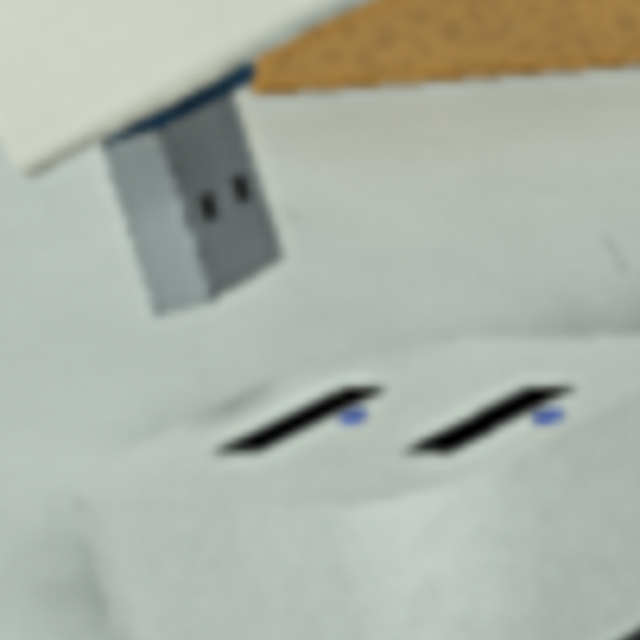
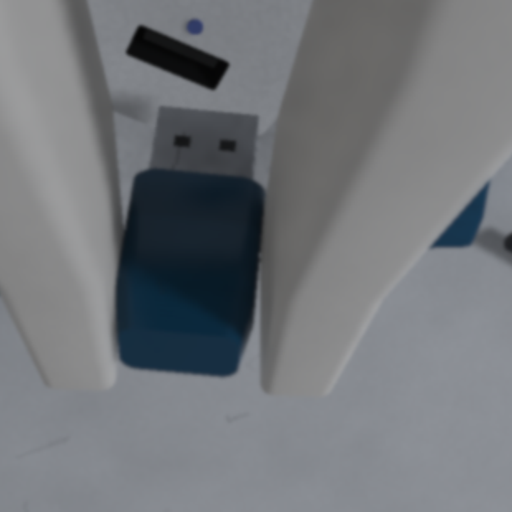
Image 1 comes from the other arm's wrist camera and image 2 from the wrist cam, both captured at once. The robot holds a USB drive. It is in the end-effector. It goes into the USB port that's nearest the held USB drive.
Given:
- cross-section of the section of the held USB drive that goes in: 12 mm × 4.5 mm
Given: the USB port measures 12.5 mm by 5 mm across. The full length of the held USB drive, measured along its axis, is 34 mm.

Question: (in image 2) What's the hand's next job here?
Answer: Swing the USB drive's tail end 3° to the right and 4° nearer to the camera, pivoting on its tip. Twist it 23° clockwise, as seen from its tail end. Move the USB drive 4.4 mm to the left and 0.7 mm nearer to the camera. Then slide it straight in.
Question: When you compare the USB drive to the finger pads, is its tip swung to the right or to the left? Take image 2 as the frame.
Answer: right
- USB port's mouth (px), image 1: (300, 420)
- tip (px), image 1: (221, 287)
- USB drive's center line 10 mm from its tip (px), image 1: (175, 142)
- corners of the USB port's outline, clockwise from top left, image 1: (209, 453), (338, 388), (389, 387), (259, 453)
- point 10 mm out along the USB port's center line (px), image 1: (261, 277)
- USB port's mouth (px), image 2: (177, 58)
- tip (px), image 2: (208, 123)
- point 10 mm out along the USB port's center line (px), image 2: (173, 110)
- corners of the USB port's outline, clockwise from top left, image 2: (138, 23), (231, 62), (214, 91), (124, 54)
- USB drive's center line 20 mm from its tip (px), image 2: (192, 250)
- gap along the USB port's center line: 10.8 mm
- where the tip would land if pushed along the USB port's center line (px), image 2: (212, 66)
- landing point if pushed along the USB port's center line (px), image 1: (263, 443)
